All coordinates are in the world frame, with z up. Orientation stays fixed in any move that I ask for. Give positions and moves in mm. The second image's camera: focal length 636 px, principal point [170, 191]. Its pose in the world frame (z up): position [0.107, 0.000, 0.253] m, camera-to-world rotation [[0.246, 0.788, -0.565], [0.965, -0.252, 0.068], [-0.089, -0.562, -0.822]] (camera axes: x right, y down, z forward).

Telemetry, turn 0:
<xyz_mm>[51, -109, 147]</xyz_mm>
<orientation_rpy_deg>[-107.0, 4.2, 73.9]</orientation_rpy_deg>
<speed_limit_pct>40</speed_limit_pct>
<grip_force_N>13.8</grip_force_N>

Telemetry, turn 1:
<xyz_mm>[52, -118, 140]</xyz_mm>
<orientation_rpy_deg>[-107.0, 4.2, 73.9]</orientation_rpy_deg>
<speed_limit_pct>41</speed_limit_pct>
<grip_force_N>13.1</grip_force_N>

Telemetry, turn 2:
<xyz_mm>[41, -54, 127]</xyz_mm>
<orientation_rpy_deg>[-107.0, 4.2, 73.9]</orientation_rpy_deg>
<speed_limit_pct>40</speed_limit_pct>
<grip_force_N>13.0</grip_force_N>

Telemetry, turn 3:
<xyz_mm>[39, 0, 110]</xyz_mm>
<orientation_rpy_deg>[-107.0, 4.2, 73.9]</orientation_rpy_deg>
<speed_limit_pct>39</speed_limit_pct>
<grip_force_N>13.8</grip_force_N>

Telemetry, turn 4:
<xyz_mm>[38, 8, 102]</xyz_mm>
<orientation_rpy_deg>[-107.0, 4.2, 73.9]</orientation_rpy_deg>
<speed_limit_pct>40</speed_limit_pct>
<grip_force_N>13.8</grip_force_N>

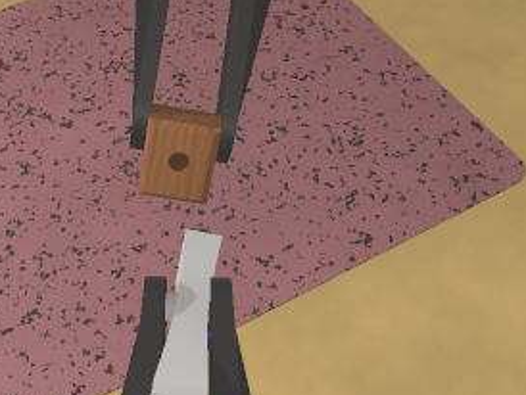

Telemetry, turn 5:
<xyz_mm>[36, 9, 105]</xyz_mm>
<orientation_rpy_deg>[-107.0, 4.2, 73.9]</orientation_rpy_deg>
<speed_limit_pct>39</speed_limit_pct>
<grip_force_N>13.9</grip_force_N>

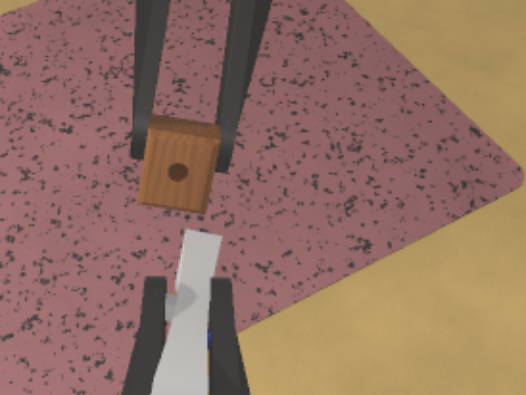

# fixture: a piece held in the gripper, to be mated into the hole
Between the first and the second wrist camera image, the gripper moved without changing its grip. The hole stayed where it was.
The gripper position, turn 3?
[39, 0, 110]

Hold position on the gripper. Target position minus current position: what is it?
[0, 0, 0]

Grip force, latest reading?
13.9 N
